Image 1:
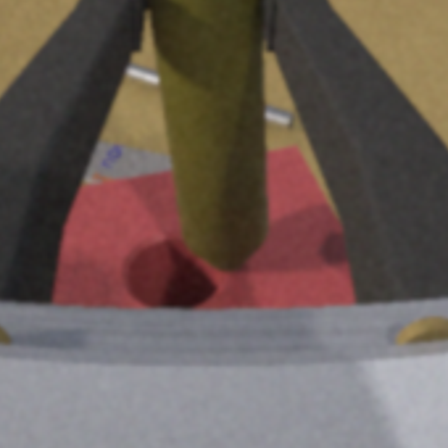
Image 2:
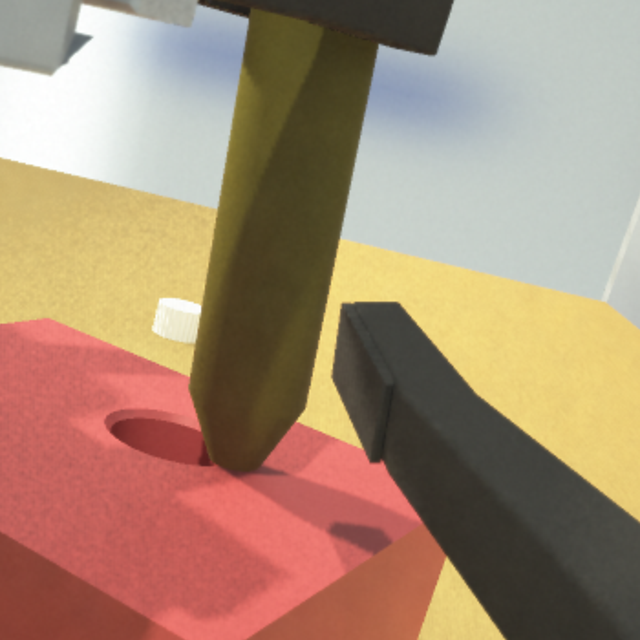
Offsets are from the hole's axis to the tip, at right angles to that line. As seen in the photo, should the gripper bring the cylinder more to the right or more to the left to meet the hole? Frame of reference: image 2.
It should bring it more to the left.
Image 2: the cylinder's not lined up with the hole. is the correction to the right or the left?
to the left
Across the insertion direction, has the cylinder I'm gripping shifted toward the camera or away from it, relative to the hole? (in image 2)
It has shifted toward the camera.
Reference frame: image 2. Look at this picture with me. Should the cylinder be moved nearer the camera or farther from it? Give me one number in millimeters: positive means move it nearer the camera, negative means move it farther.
-5.8 mm
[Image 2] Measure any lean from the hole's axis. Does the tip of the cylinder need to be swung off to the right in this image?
No.
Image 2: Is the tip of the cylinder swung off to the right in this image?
Yes.
